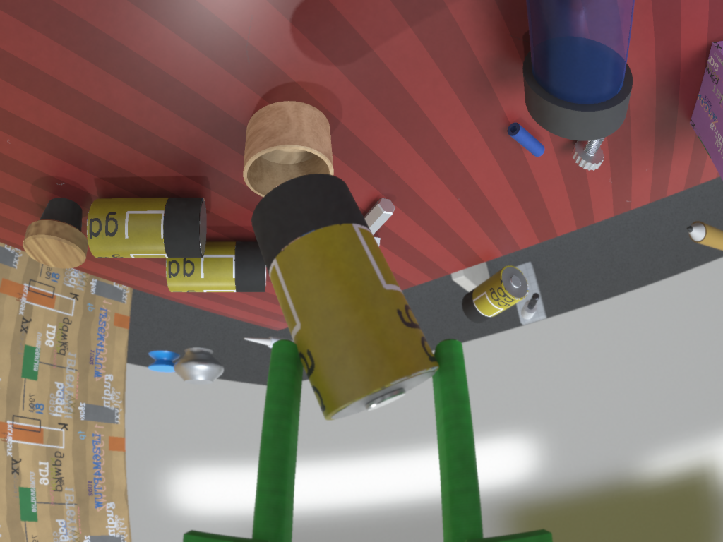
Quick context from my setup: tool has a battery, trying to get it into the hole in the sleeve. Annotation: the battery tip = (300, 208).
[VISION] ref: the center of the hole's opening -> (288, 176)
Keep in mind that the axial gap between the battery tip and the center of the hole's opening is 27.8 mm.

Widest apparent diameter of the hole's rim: 83 px
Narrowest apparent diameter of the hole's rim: 51 px
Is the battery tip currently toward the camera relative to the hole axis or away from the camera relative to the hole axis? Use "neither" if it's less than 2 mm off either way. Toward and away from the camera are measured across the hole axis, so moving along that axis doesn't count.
Toward
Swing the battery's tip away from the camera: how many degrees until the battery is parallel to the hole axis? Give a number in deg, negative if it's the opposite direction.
-3
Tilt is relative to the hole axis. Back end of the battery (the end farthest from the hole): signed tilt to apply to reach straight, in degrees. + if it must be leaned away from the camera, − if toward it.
3°
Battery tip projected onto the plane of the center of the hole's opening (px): (298, 129)
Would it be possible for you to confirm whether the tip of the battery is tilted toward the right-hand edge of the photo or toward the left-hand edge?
It is tilted toward the left-hand edge.
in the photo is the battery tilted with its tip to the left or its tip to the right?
left
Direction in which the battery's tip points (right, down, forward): [-0.40, -0.83, 0.39]
